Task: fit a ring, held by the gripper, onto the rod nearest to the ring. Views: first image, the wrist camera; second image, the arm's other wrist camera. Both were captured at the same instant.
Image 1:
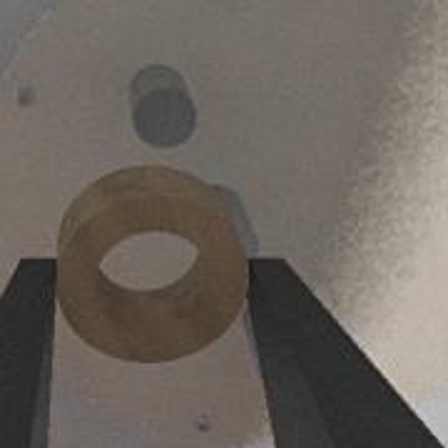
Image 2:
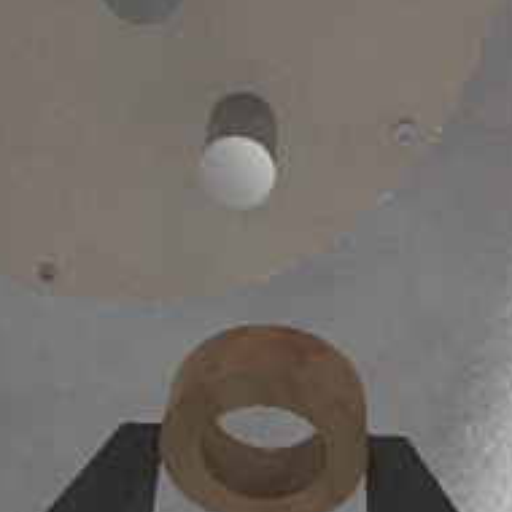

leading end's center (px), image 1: [146, 244]
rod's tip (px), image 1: [165, 118]
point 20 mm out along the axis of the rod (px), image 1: [173, 147]
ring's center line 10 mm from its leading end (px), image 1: [152, 281]
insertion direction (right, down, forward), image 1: [0.00, -0.29, 0.96]
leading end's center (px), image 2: [268, 404]
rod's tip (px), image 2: [236, 173]
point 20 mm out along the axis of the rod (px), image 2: [229, 222]
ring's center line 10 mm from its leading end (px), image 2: [263, 452]
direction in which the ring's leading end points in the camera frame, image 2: [0.06, -0.62, 0.78]
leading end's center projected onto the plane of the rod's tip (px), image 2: [279, 185]
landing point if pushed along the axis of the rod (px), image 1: [128, 110]

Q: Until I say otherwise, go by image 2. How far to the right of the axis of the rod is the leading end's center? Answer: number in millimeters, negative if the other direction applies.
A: 9.1

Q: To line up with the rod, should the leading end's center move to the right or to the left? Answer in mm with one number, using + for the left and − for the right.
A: 9.1

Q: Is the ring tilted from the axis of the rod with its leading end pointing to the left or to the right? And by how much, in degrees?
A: right, 2°

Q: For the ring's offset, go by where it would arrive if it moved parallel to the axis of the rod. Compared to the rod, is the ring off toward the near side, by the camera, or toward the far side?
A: Toward the far side, 1.4 mm.

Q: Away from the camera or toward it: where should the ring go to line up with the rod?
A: Toward it
